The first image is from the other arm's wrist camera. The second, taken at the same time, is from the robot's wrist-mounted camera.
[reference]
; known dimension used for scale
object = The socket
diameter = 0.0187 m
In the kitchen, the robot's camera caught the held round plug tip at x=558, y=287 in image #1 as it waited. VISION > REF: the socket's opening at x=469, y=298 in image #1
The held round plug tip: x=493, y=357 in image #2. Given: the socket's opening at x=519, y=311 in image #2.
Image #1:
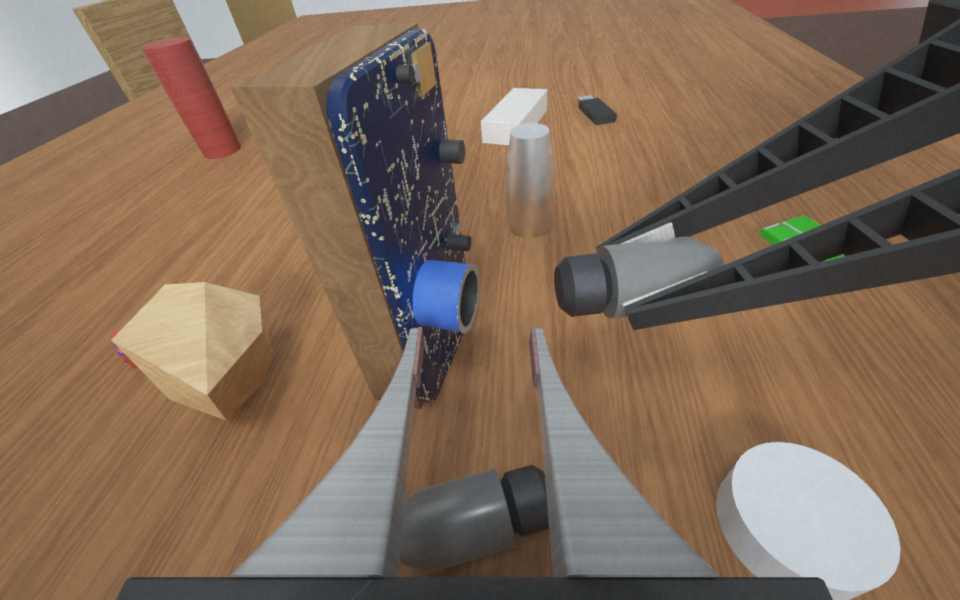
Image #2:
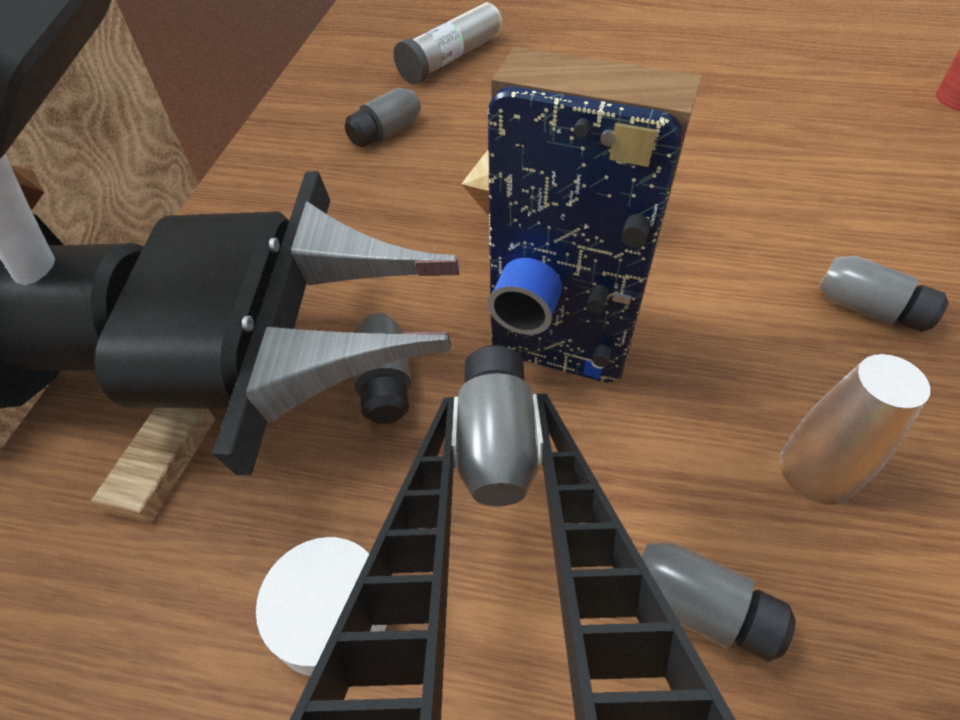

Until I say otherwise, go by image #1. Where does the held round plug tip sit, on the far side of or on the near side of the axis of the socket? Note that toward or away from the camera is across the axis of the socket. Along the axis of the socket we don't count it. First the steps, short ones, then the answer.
Image #1: tip at x=558, y=287, socket at x=469, y=298
Image #2: tip at x=493, y=357, socket at x=519, y=311
Let g be the gap along the axis, d the offset away from image #1's camera, and s the offset downward in image #1
s ≈ -6.8 mm
In image #1 it looks 25.9 mm out along the axis: 0.96 g + 0.28 d + 0.01 s = 25.9
In image #2 it looks -1.5 mm across the axis (right is positive): 0.87 d - 0.49 s = -1.5
Solving: g = 28.7 mm, d = -5.6 mm
Answer: Near side
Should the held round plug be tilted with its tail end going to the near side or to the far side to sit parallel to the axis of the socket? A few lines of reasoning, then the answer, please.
If it were straight, the held round plug would be seen about 86° from end-on
It's seen about 102° from end-on
Its tail end leans 102 - 86 = 16° to the far side, so its tip points to the near side
Answer: Near side
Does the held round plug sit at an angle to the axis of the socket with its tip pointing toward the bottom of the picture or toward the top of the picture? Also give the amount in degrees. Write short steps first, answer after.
Tip at x=558, y=287
30 mm back along its center line: x=658, y=276
If it were straight, that would be at x=666, y=301
The difference has a component of 25.0 px toward the top of the picture
At about 3.47 px/mm, that's 25.0 / 3.47 = 7.2 mm
Its tail end leans asin(7.2 / 30) = 14° that way, so its tip points toward the bottom of the picture
Answer: 14° down
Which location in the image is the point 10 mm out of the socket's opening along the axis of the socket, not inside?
x=498, y=302
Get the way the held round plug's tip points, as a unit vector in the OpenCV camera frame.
[-0.99, 0.12, -0.01]
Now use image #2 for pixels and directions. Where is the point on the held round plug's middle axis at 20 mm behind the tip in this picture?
x=495, y=412
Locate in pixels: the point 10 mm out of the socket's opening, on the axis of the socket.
x=510, y=332
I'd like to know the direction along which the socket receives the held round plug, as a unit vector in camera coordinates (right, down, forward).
[0.34, -0.74, 0.57]
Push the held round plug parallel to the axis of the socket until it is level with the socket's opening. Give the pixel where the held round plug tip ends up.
x=522, y=294
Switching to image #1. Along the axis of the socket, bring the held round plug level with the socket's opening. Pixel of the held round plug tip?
x=467, y=276
